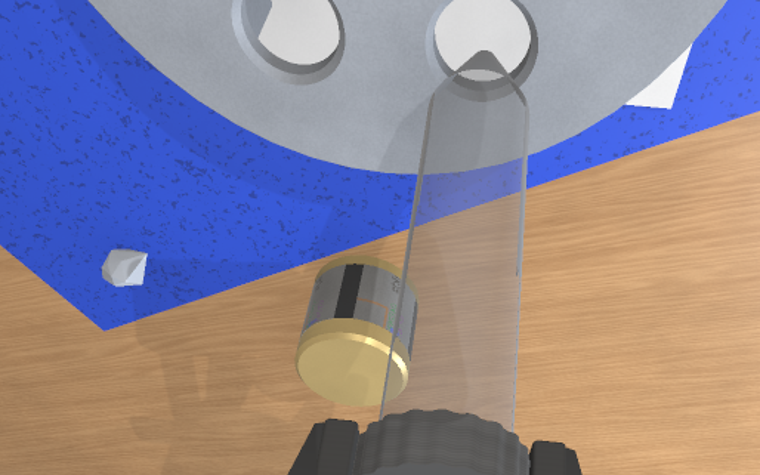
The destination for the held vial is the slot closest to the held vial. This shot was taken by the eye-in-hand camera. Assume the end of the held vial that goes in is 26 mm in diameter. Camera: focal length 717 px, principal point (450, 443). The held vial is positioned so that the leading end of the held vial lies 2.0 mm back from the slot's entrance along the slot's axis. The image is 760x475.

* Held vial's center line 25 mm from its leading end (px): (478, 121)
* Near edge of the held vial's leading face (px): (485, 50)
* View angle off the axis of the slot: 27 deg
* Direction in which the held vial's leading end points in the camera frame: [0.09, -0.87, 0.49]
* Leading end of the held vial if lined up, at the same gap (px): (481, 51)
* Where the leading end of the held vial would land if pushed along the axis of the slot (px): (484, 57)
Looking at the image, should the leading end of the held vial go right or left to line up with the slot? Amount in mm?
Left, 1.2 mm
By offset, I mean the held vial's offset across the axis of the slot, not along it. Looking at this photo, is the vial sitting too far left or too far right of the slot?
It's sitting too far right.
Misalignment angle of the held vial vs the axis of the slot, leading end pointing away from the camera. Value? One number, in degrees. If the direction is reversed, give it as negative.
-4
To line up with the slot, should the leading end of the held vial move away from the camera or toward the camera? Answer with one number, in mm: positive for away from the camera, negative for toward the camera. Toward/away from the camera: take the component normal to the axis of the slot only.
-2.5
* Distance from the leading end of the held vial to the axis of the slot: 2.8 mm
